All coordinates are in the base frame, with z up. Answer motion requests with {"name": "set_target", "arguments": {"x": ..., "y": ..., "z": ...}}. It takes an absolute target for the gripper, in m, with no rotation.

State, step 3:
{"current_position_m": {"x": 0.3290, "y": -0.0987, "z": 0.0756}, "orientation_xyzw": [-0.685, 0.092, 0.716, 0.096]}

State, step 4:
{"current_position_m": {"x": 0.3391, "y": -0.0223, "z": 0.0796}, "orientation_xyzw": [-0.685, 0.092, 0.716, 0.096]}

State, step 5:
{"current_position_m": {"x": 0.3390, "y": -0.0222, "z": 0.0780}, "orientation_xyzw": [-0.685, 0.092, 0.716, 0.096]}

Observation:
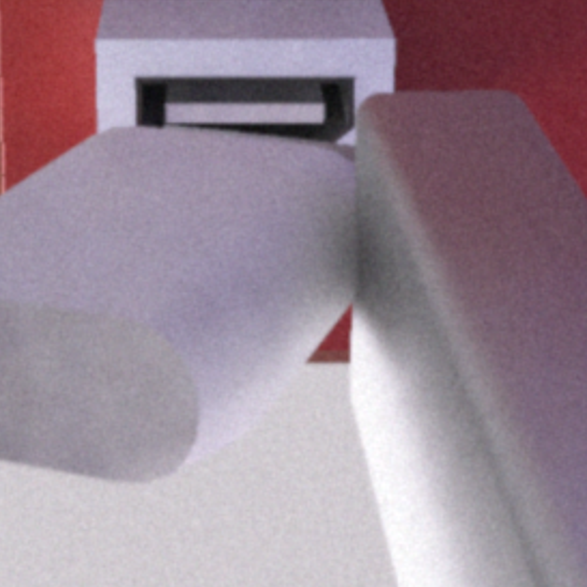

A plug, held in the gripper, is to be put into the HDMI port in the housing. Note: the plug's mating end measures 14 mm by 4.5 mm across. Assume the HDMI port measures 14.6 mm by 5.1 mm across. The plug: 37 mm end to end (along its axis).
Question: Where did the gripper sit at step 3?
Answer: {"x": 0.3290, "y": -0.0987, "z": 0.0756}
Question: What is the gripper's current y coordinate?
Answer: -0.0222 m
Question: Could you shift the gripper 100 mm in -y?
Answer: {"name": "set_target", "arguments": {"x": 0.3390, "y": -0.1222, "z": 0.0780}}
